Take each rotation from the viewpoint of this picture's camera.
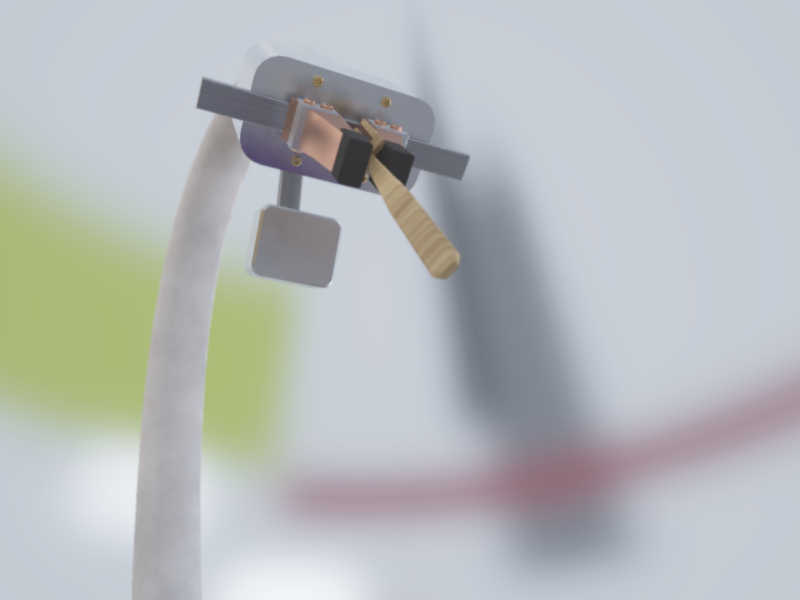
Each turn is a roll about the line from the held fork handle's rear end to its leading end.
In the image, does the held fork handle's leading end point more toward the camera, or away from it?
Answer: toward
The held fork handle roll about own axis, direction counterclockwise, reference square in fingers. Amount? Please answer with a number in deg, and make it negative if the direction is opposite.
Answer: -26
